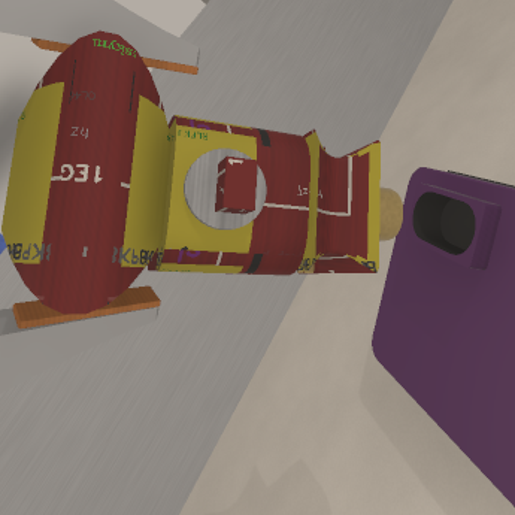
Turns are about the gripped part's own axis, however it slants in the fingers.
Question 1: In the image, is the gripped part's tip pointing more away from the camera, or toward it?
away
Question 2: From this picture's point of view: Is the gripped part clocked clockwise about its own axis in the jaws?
no
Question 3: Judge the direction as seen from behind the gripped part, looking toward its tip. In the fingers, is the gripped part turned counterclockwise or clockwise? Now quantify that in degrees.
counterclockwise, 29°
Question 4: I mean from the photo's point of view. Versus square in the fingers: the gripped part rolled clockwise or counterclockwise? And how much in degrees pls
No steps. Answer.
counterclockwise, 29°
